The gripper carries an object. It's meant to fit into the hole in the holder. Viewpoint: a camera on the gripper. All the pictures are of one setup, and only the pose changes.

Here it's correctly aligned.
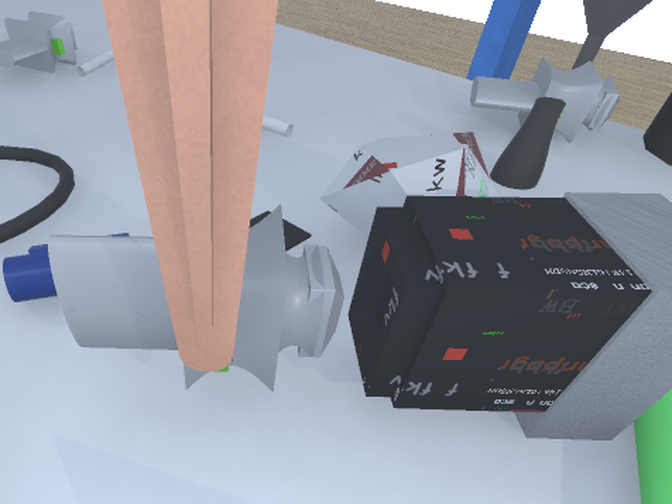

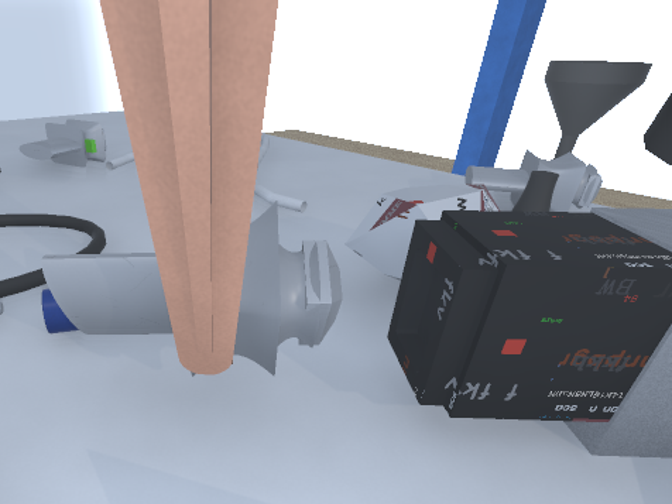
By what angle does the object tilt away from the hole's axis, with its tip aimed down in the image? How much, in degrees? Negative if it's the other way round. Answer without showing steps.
-2

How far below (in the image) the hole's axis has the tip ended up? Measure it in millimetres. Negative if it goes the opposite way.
-3.3

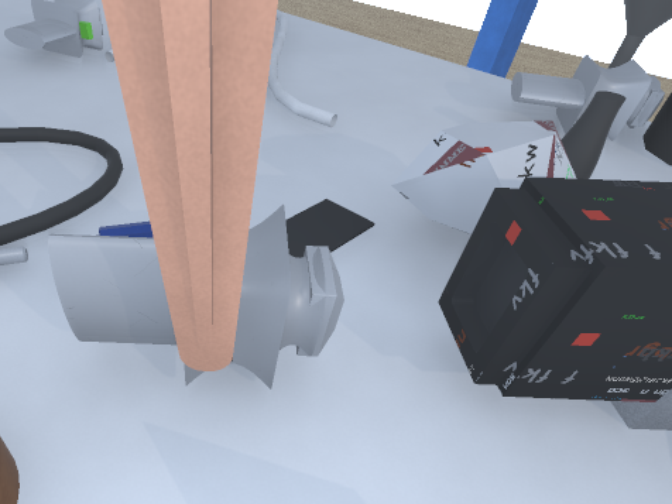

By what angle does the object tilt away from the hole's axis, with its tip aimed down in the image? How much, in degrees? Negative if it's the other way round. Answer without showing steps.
0

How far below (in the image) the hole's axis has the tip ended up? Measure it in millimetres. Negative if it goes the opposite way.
5.3

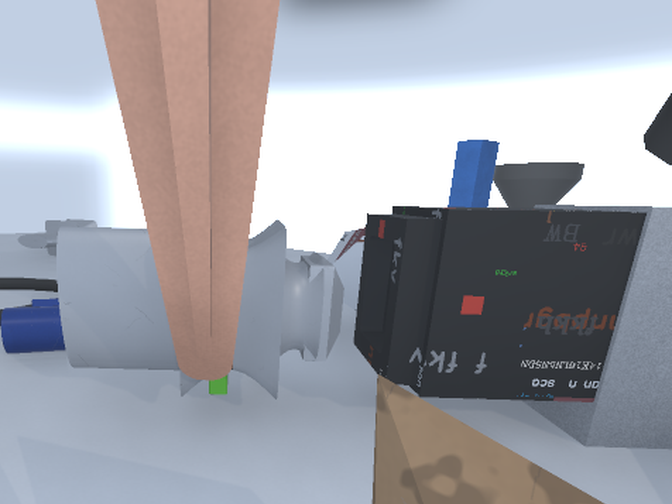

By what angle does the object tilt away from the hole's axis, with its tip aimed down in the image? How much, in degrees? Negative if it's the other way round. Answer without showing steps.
0

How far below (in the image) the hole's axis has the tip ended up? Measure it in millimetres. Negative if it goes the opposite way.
3.8

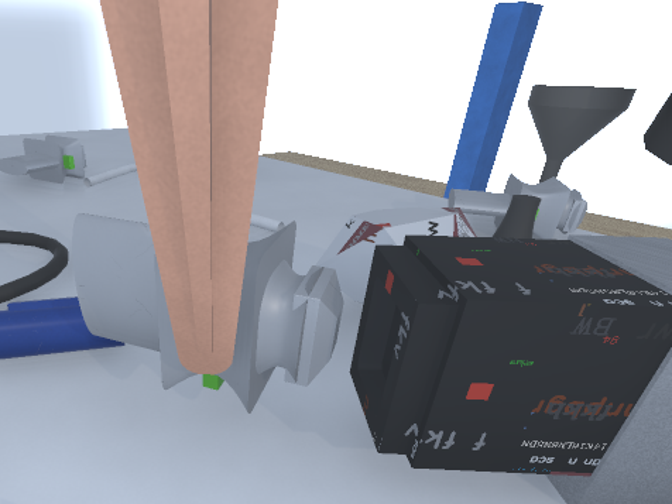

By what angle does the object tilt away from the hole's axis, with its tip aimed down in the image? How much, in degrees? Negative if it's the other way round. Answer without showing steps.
10

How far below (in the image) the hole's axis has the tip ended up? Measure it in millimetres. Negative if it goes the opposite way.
-2.9

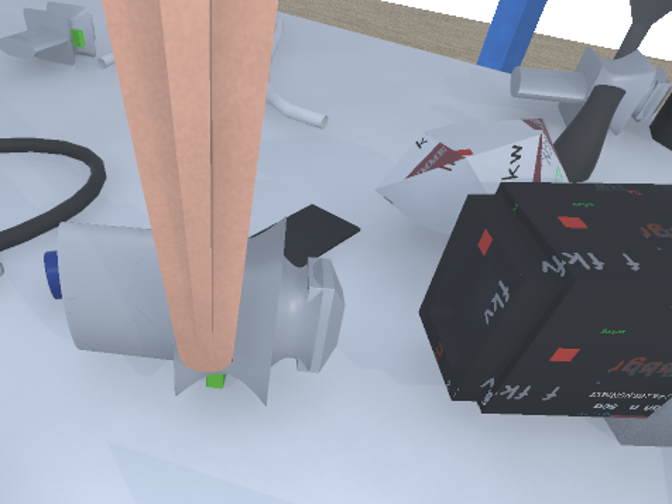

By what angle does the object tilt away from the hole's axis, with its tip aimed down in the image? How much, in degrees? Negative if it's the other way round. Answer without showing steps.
4

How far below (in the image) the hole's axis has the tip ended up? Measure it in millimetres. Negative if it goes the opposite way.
4.8

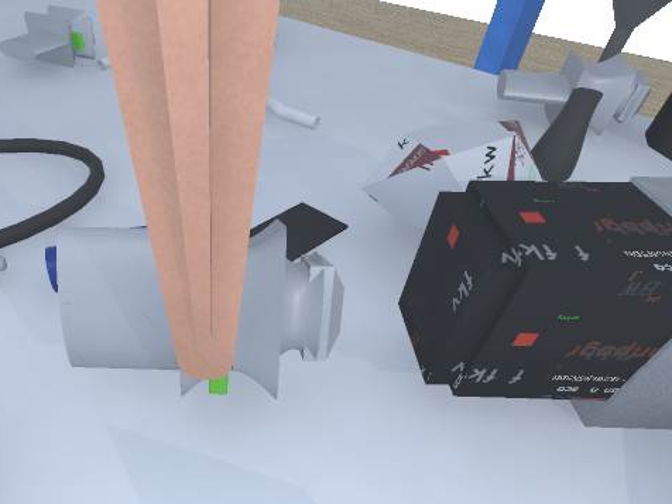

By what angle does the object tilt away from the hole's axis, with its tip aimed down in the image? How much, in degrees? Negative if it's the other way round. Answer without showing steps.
0

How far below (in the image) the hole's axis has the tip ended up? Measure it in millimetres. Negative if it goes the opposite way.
4.6

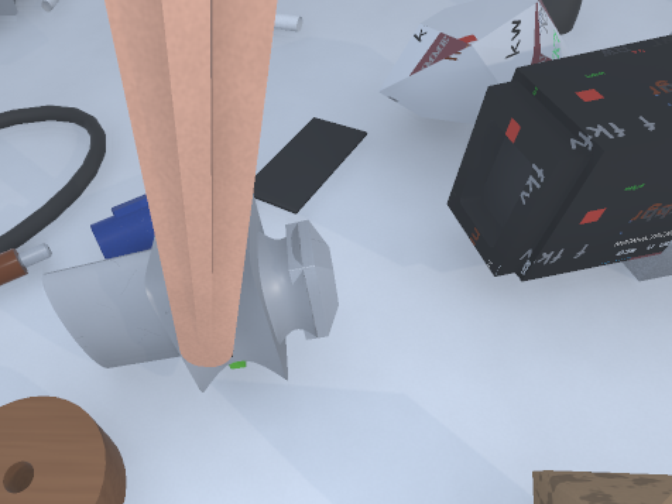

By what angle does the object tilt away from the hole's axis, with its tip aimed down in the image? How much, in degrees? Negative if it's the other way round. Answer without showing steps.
0

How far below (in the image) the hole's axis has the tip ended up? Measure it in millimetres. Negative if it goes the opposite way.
13.8
